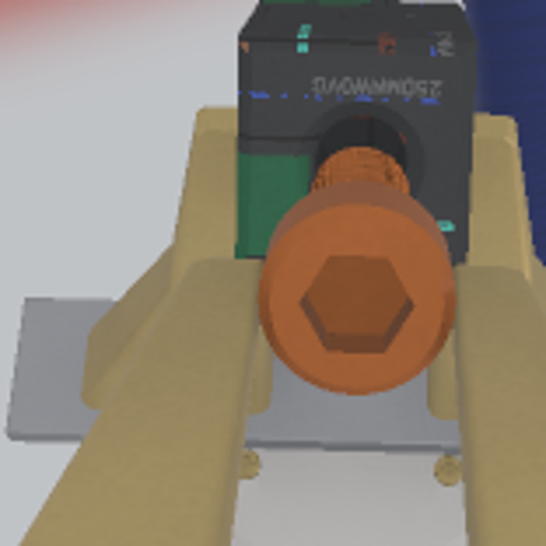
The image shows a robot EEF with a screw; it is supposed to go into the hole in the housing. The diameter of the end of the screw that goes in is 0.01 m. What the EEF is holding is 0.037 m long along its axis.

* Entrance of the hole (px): (361,164)
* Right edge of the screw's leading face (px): (407,192)
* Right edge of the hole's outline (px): (407,164)
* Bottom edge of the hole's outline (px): (361,209)
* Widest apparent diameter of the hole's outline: 93 px
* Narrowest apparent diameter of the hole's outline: 90 px
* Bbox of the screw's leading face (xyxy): [313, 146, 407, 238]
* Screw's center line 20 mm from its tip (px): (358,245)
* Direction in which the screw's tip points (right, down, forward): [0.00, -0.18, 0.98]

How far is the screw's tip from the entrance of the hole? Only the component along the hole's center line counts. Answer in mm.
Unclear from nearly end-on: probably 0 to 16 mm. A look from the side would settle it.
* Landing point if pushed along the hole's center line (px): (361,164)
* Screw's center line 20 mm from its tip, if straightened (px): (358,245)

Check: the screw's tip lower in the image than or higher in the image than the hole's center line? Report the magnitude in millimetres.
0.0 mm
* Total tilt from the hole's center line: 0°
